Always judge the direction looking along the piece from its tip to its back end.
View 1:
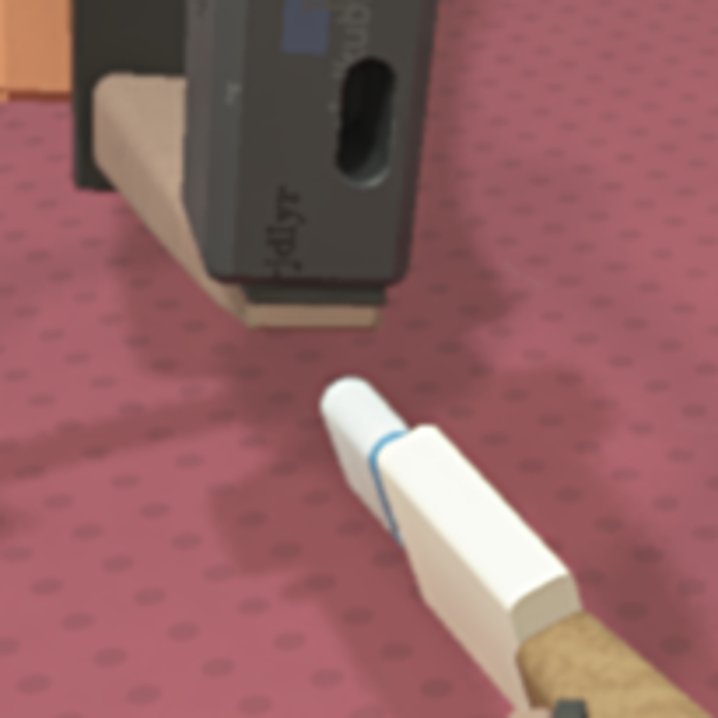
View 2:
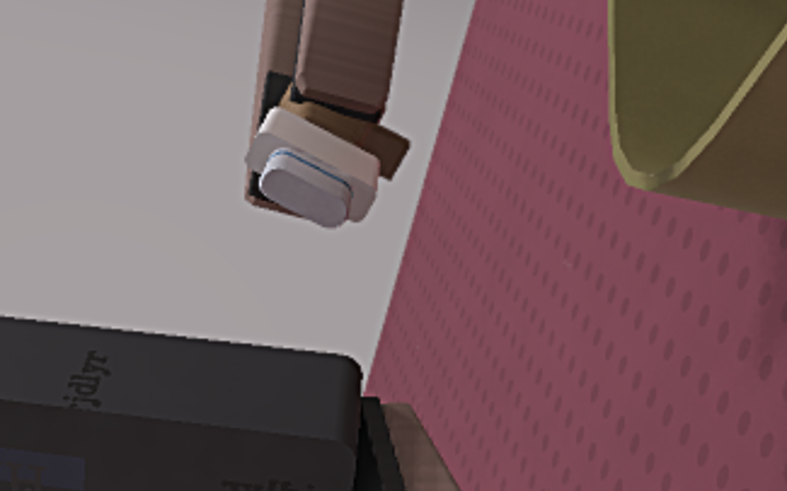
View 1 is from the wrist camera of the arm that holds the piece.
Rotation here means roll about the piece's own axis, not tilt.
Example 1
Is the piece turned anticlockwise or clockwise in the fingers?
Clockwise
